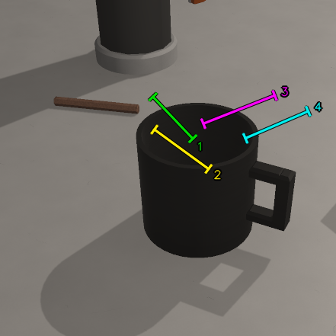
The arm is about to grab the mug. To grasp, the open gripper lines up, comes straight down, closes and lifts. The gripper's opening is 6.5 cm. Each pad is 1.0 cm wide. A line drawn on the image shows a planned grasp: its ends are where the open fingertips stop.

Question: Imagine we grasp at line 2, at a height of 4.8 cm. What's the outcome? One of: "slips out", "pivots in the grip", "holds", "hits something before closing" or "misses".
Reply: holds
